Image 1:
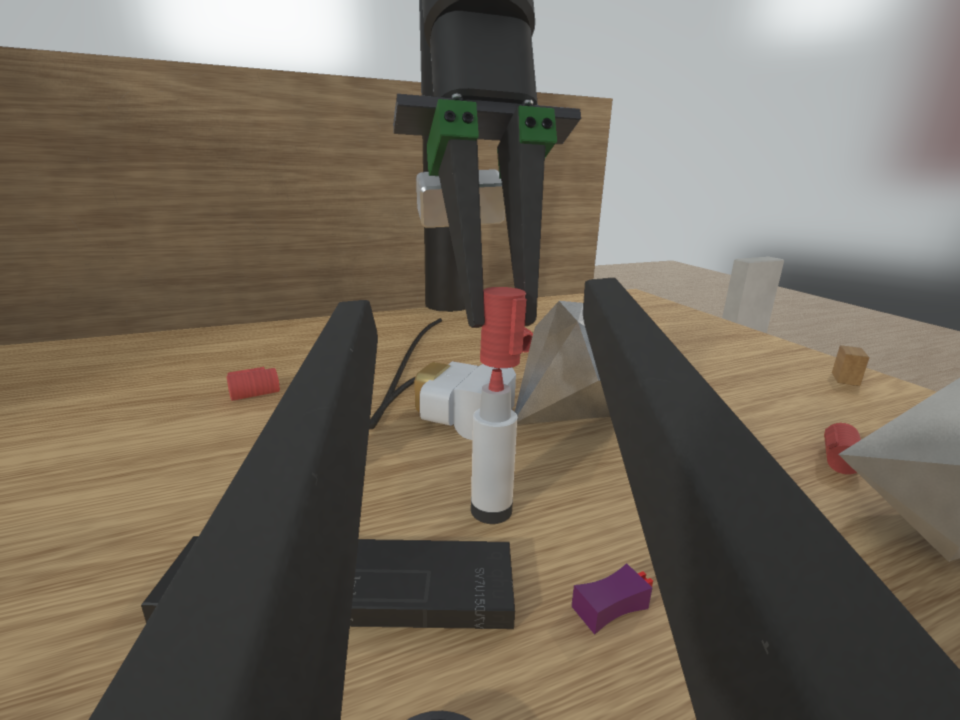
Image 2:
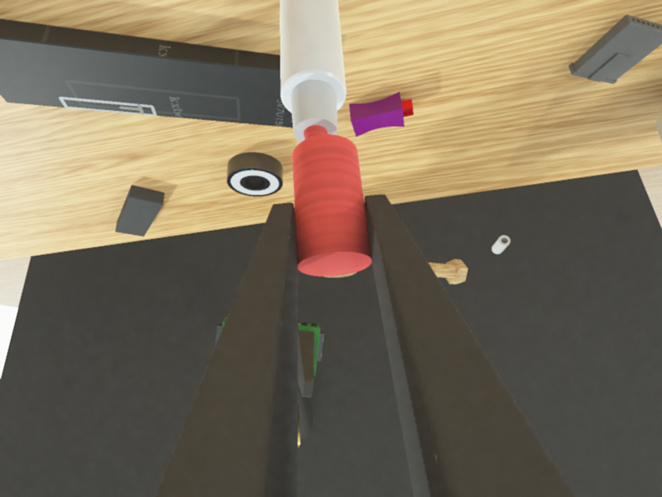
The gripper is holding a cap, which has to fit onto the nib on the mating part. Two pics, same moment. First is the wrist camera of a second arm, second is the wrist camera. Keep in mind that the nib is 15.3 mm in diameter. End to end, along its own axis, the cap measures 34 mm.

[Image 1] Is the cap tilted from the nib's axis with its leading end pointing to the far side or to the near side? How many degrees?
near side, 1°
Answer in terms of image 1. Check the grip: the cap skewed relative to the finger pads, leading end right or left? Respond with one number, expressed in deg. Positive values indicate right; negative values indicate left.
0
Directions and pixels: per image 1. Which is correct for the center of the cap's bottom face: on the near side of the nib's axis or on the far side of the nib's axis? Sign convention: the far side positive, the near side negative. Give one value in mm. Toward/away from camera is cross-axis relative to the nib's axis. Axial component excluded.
5.3
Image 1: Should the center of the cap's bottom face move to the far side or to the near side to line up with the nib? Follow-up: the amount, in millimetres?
near side, 5.3 mm
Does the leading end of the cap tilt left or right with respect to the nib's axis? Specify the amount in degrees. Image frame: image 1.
left, 1°
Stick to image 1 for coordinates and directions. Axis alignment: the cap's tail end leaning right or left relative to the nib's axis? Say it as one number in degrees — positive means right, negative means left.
1
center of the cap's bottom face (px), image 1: (499, 361)
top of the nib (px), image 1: (497, 370)
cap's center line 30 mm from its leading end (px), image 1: (503, 300)
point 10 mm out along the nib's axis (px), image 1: (497, 350)
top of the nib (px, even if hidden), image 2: (316, 158)
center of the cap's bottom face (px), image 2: (324, 155)
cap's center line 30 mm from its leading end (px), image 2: (333, 250)
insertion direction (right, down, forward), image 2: [-0.06, -0.94, 0.35]
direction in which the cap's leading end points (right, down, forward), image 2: [-0.08, -0.93, 0.36]
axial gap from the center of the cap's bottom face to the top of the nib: 2.4 mm
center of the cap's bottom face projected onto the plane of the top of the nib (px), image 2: (324, 148)
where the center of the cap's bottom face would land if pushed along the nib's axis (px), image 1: (499, 365)
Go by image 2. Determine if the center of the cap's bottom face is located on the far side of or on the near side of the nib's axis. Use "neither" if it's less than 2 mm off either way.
near side
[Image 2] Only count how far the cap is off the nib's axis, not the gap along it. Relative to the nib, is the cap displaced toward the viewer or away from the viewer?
Toward the viewer
